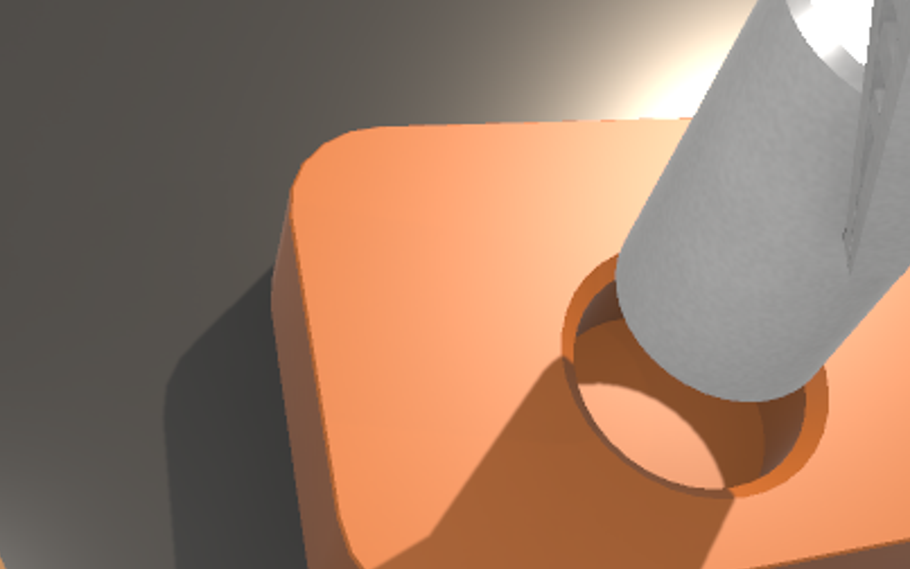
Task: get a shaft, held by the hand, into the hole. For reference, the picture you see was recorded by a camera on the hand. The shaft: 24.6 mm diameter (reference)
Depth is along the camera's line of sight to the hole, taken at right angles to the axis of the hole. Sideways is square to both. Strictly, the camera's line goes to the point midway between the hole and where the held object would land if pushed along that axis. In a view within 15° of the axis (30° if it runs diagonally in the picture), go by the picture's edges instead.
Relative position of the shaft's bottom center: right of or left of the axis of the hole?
left

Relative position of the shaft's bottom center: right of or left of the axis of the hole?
left

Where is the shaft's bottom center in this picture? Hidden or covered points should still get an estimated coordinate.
x=721, y=302

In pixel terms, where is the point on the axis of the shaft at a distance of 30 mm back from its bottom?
x=840, y=131

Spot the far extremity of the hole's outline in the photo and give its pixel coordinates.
x=752, y=285

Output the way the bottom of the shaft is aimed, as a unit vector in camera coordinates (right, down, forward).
[-0.29, 0.61, 0.73]

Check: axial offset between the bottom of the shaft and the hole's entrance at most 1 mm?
no

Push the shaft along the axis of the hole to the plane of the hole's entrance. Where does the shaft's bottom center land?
x=682, y=357

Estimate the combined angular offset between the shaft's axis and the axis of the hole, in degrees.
0°
